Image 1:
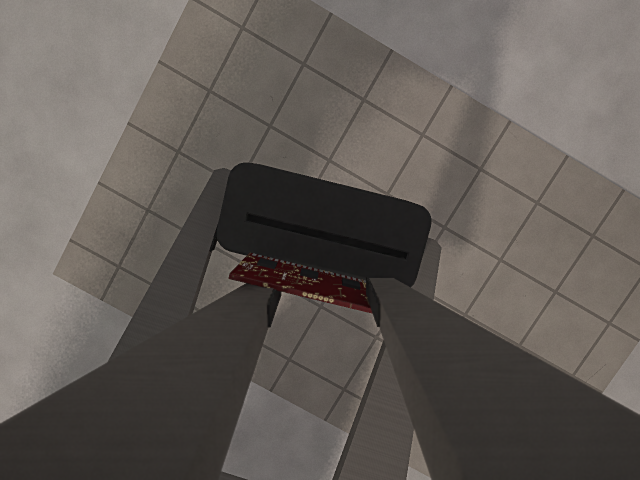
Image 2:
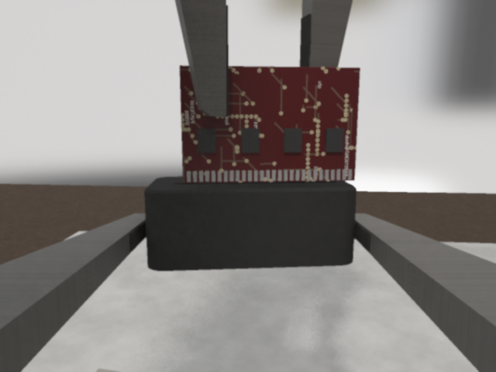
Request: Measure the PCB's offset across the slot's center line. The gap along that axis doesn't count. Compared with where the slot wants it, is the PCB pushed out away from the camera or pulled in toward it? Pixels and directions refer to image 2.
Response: Pulled in

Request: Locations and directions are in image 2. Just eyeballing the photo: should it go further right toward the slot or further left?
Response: It should go further left.

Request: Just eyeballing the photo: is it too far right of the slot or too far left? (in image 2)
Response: It's too far right.

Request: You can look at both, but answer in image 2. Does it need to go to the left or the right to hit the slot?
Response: left
